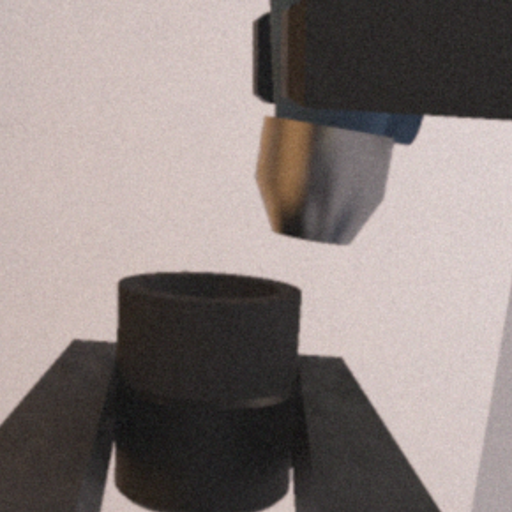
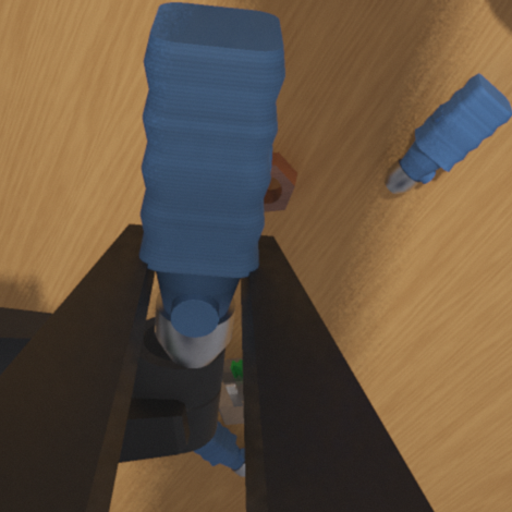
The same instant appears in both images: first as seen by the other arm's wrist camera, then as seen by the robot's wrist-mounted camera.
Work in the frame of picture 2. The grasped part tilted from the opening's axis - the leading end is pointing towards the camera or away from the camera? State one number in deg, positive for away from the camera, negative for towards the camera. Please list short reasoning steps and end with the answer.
Leading end at (192, 352)
50 mm back along its center line: (211, 112)
If it were straight, that would be at (212, 101)
The difference has a component of 9.5 px towards the camera
At about 1.81 px/mm, that's 9.5 / 1.81 = 5.2 mm
Its back end leans asin(5.2 / 50) = 6° that way, so its leading end points away from the camera
Answer: 6
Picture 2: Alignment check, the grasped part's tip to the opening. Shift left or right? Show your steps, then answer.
Leading end at (192, 352), opening at (178, 339)
Gap along the axis ≈ 5.5 mm
Pushed straight in, it lands at (190, 374)
Its miss has a component of 13.9 px right
Scale that way ≈ 4.85 px/mm
Offset = 13.9 / 4.85 = 2.9 mm
Answer: left
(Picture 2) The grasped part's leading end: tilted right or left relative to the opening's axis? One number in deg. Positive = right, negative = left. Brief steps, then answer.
Leading end at (192, 352)
50 mm back along its center line: (211, 112)
If it were straight, that would be at (212, 101)
The difference has a component of 0.8 px left
At about 6.3 px/mm, that's 0.8 / 6.3 = 0.1 mm
Its back end leans asin(0.1 / 50) = 0° that way
Answer: 0
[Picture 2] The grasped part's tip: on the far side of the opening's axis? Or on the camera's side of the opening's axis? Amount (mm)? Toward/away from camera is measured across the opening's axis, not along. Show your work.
Picture 2: leading end at (192, 352), opening at (178, 339)
Picture 1: leading end at (310, 237), opening at (210, 286)
Let g be the gap along the axis, d the offset away from picture 2's camera, and s the offset to the right in picture 2
s ≈ 2.9 mm
In picture 2 it looks -2.2 mm out along the axis: 0.82 g + 0.58 d - 0.01 s = -2.2
In picture 1 it looks 11.1 mm across the axis (right is positive): -0.99 d - 0.13 s = 11.1
Solving: g = 5.6 mm, d = -11.6 mm
Answer: camera's side, 11.6 mm
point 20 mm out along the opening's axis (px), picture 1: (218, 98)
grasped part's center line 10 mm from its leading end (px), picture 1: (326, 148)
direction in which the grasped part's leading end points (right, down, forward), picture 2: [-0.11, 0.82, 0.56]
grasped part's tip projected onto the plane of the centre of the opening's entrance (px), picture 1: (307, 285)
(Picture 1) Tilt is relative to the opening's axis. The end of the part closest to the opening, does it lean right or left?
It leans left.
